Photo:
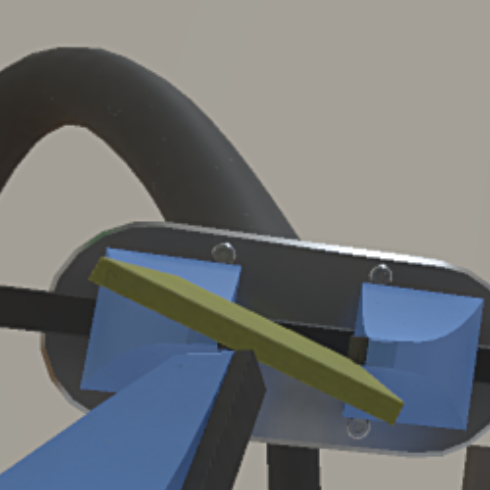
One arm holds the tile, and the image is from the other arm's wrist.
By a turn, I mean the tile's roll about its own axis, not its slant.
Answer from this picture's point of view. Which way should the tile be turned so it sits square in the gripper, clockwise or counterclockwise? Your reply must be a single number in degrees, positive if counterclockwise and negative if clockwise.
19
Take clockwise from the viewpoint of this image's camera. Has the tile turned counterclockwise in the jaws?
No
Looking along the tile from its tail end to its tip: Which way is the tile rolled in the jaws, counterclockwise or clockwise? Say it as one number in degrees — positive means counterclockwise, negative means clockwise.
19
